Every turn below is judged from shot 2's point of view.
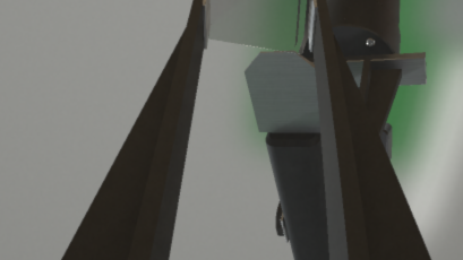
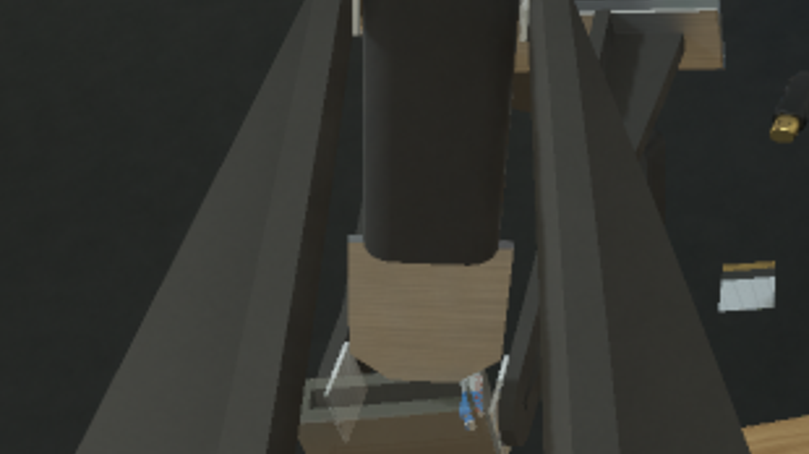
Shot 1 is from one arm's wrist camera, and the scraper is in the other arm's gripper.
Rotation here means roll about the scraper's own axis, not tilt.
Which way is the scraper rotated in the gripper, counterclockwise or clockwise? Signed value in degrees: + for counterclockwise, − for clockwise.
0
